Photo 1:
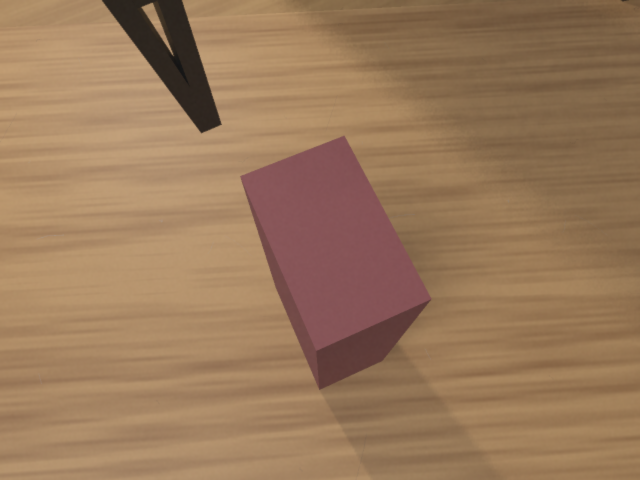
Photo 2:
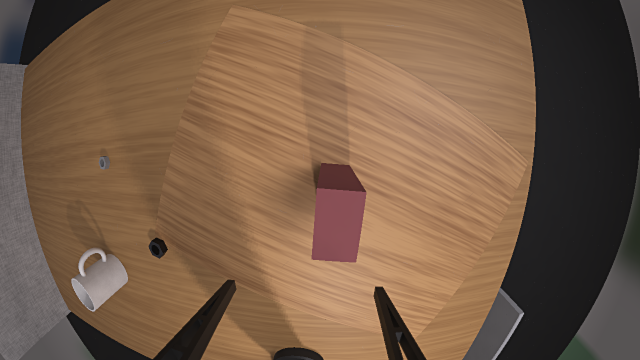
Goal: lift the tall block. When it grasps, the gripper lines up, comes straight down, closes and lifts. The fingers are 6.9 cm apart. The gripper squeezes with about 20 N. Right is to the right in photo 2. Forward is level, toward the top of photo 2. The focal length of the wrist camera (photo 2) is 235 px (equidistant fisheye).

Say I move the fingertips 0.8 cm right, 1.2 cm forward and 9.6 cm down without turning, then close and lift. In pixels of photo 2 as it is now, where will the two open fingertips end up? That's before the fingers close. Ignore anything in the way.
(282, 204) and (364, 206)

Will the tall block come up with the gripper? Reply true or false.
true

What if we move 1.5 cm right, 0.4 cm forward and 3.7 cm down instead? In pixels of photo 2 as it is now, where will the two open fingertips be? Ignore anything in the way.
(277, 246) and (388, 248)

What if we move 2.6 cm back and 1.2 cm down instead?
(249, 306) and (365, 311)

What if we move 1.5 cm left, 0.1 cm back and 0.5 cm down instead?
(214, 276) and (343, 286)

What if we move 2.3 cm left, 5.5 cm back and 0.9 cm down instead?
(223, 334) and (325, 345)
